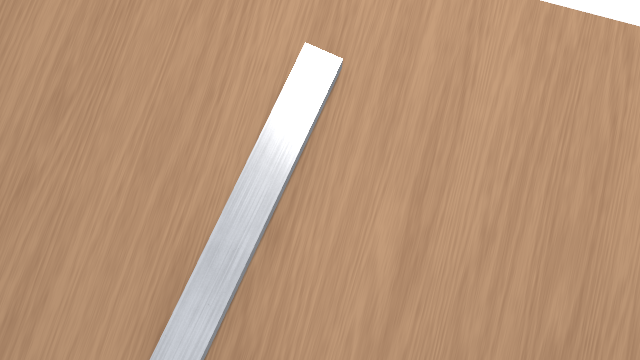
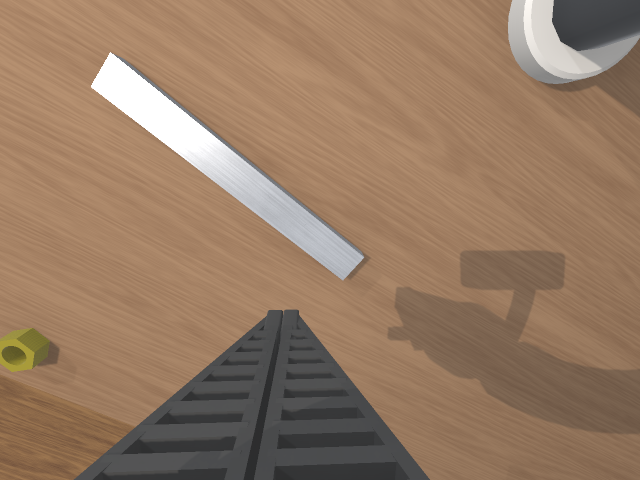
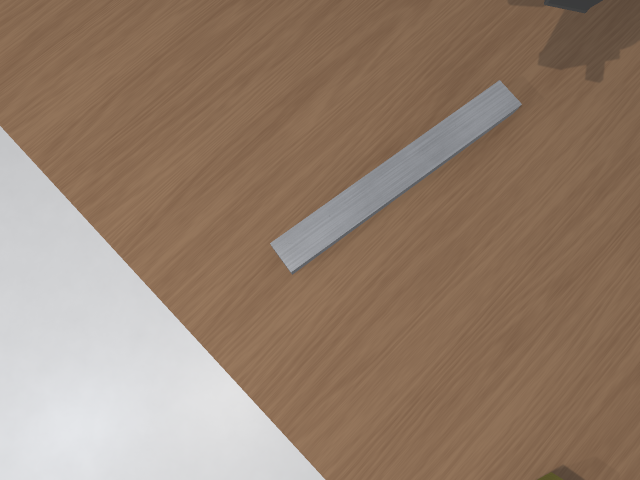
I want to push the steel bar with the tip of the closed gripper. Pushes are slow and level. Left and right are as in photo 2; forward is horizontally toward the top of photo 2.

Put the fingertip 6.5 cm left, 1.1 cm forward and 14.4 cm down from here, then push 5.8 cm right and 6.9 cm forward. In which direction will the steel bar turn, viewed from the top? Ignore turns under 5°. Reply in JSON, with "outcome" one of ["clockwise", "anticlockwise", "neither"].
{"outcome": "anticlockwise"}
